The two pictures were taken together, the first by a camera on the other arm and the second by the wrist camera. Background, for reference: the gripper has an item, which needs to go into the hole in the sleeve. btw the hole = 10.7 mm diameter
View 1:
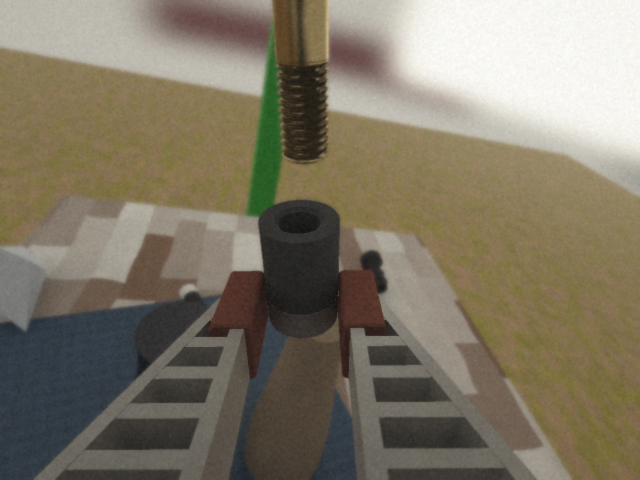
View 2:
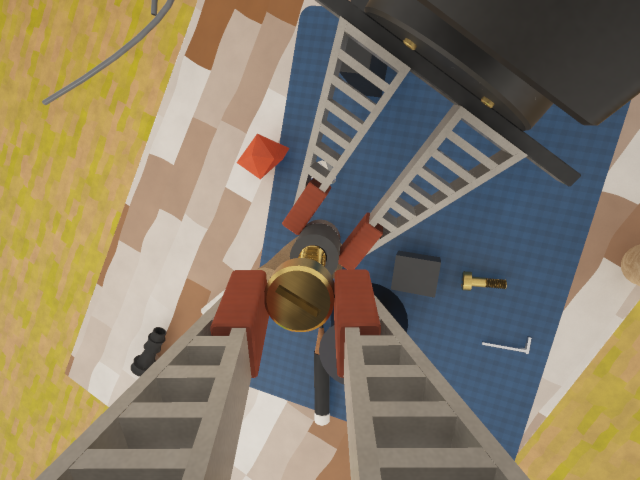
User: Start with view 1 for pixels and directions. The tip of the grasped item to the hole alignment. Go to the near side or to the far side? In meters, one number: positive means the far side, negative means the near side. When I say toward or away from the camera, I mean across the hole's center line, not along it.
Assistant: 0.006

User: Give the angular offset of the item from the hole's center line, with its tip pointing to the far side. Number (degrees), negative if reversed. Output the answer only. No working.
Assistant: 0
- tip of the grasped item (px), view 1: [305, 155]
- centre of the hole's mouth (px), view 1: [299, 219]
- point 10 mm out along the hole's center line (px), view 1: [297, 183]
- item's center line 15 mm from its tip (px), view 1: [302, 79]
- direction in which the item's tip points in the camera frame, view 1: [0.01, 0.82, 0.57]
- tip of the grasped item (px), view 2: [312, 258]
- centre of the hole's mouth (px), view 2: [314, 258]
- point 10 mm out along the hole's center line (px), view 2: [311, 265]
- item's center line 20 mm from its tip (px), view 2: [306, 276]
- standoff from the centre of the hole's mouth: 0.019 m
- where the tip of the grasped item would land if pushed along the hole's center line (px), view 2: [317, 244]
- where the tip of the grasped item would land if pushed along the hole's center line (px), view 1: [307, 231]

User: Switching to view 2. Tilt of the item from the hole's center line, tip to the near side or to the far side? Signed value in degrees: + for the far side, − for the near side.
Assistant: 0
